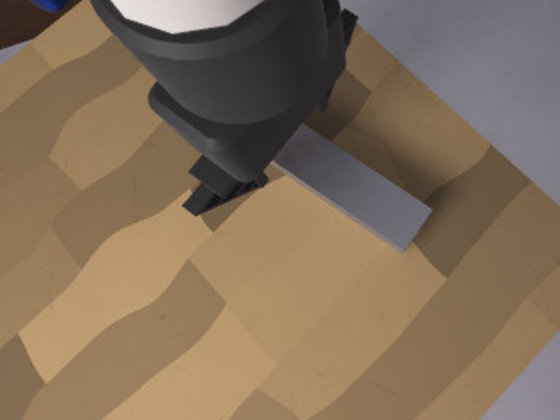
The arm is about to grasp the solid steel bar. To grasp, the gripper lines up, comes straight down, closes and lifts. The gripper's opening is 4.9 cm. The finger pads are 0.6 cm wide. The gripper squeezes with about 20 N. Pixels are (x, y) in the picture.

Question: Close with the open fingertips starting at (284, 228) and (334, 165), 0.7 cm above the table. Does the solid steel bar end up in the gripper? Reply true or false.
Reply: false
